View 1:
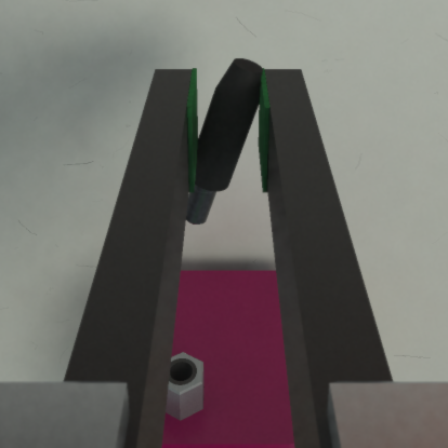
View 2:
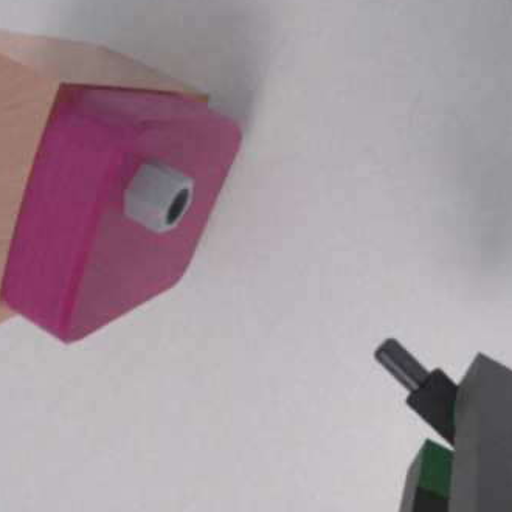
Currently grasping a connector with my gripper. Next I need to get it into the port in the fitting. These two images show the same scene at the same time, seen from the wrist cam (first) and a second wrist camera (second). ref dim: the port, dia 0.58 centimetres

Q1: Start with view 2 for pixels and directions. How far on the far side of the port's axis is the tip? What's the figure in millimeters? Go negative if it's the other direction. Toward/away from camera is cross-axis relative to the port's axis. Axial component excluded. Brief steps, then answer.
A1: View 2: tip at [380, 344], port at [177, 206]
View 1: tip at [193, 218], port at [181, 371]
Let g be the gap along the axis, d the offset away from view 2's camera, and s the offset downward in view 2
s ≈ 4.9 mm
In view 2 it looks 44.3 mm out along the axis: 0.93 g + 0.36 d - 0.01 s = 44.3
In view 1 it looks 29.3 mm out along the axis: 0.66 g + 0.68 d - 0.32 s = 29.3
Solving: g = 48.2 mm, d = -1.4 mm
Final answer: -1.4
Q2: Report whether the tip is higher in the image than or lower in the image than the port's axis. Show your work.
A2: Tip at [380, 344], port at [177, 206]
Gap along the axis ≈ 47.9 mm
Pushed straight in, it lands at [163, 228]
Its miss has a component of 25.6 px toward the bottom of the picture
Scale that way ≈ 5.26 px/mm
Offset = 25.6 / 5.26 = 4.9 mm
Final answer: lower
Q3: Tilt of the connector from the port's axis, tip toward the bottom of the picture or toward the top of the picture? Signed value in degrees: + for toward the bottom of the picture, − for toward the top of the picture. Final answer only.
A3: -17
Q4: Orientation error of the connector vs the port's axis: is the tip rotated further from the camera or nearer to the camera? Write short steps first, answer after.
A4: If it were straight, the connector would be seen about 91° from end-on
It's seen about 97° from end-on
Its rear end leans 97 - 91 = 6° further from the camera, so its tip points nearer to the camera
Final answer: nearer
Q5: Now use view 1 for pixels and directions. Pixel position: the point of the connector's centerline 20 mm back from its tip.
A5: [220, 142]
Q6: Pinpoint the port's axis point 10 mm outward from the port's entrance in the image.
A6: [180, 341]
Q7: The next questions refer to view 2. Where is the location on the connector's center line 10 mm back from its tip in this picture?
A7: [418, 381]
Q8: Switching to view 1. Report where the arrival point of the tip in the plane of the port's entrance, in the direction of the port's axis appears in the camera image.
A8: [197, 380]
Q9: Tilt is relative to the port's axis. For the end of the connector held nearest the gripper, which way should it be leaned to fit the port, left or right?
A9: left
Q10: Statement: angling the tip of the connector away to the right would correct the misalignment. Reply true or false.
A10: true
